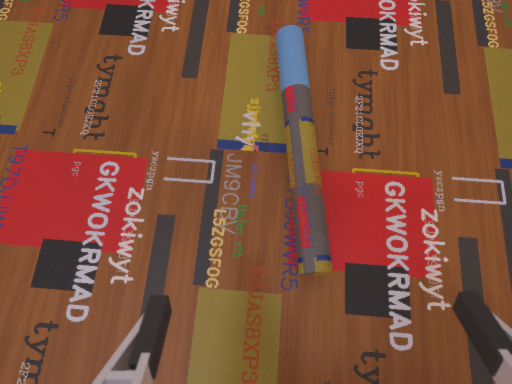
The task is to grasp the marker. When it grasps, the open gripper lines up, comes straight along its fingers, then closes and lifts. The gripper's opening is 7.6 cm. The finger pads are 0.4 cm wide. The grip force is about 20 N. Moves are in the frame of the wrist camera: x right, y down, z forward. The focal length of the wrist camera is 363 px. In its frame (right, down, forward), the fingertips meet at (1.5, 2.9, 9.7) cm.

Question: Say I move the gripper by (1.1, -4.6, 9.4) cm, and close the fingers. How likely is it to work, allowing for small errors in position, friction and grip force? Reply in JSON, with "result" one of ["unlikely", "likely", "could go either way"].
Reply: {"result": "likely"}

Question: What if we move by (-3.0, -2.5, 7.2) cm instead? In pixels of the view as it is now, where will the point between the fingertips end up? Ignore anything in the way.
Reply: (223, 201)

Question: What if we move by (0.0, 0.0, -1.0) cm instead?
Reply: (318, 313)

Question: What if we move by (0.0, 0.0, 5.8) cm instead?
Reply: (291, 260)
